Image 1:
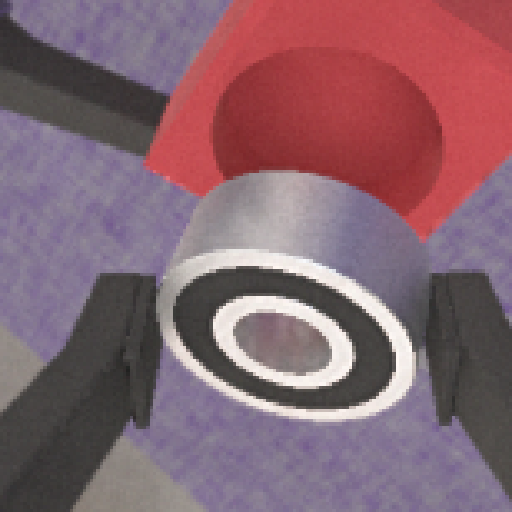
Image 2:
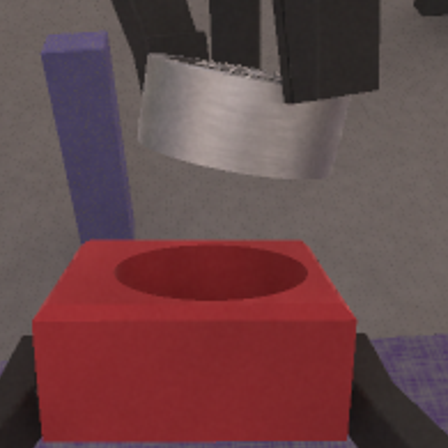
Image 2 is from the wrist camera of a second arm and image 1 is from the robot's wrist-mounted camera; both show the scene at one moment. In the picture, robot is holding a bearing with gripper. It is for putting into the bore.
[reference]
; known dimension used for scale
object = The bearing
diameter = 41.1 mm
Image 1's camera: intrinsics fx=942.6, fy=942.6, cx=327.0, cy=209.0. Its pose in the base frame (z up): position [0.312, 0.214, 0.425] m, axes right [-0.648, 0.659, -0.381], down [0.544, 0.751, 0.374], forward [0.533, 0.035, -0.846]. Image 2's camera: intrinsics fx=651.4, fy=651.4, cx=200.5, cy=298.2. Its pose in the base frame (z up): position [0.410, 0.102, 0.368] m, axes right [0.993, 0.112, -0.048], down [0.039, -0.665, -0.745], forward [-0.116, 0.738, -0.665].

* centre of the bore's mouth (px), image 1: (326, 148)
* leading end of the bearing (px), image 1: (309, 264)
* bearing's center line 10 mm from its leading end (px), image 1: (293, 311)
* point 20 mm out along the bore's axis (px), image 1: (314, 220)
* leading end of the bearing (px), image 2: (234, 153)
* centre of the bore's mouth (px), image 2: (210, 269)
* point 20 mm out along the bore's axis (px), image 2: (211, 176)
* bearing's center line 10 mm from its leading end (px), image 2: (243, 104)
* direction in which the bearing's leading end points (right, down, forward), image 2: [-0.17, 0.91, 0.38]
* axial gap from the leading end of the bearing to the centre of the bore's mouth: 24 mm
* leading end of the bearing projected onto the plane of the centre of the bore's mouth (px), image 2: (233, 265)
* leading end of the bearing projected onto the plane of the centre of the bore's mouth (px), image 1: (324, 173)
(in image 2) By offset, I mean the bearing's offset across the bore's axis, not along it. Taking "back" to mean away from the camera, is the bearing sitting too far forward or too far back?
too far back
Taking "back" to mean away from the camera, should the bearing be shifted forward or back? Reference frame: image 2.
forward
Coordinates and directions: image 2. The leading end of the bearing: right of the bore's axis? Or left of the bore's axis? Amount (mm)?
5 mm right
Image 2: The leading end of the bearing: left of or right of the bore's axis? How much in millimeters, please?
5 mm right
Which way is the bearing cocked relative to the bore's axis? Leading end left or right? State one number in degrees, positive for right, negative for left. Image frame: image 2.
-10
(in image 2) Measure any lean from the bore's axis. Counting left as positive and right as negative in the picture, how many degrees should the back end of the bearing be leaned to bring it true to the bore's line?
10°
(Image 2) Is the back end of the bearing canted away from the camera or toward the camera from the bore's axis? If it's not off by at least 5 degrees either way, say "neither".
neither
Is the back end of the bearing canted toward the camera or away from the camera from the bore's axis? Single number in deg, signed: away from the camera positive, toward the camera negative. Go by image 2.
-3
